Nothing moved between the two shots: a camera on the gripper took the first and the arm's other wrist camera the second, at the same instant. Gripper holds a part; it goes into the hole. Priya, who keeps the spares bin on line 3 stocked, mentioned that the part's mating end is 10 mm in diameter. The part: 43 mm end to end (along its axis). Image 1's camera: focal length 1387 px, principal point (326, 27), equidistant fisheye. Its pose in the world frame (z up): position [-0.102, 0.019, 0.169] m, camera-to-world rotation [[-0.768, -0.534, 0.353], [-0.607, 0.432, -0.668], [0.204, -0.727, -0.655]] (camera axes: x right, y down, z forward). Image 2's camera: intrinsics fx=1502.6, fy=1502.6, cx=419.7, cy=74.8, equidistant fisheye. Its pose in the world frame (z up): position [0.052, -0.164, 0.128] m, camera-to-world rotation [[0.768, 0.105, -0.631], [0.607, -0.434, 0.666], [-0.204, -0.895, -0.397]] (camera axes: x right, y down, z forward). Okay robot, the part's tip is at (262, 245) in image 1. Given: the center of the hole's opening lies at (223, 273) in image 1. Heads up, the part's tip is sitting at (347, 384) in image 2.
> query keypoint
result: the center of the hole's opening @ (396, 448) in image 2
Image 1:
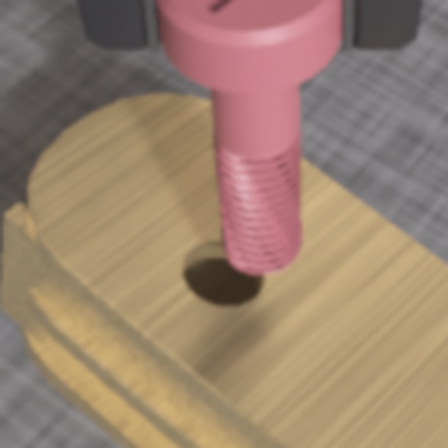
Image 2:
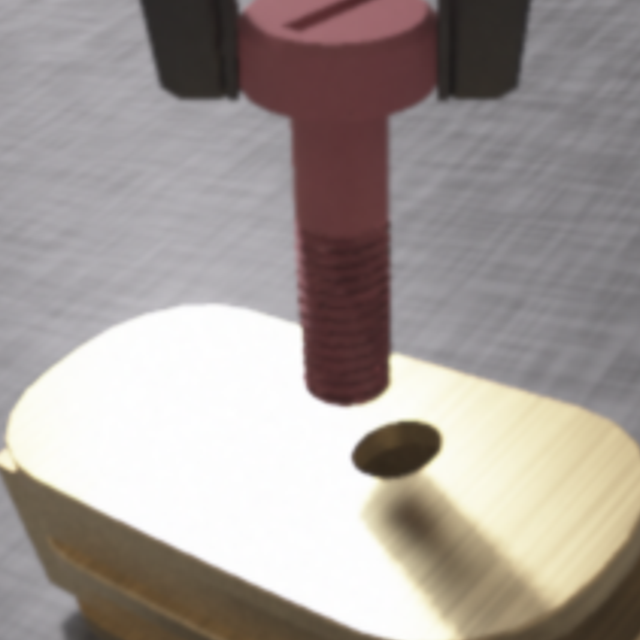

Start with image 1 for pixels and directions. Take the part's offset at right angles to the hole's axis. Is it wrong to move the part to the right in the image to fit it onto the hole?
Yes
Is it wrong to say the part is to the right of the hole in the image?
No
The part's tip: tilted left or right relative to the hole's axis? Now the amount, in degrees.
12° right
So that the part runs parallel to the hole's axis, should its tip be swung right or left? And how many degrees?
12° left
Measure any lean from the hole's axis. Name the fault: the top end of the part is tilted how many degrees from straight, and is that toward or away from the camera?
2 degrees toward the camera
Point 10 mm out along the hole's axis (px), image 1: (235, 224)
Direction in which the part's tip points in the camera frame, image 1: [0.00, 0.74, 0.67]
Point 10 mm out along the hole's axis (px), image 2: (376, 376)
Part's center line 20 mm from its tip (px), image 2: (342, 222)
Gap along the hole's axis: 8.5 mm
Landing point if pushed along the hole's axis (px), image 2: (364, 445)
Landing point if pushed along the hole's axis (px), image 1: (251, 286)
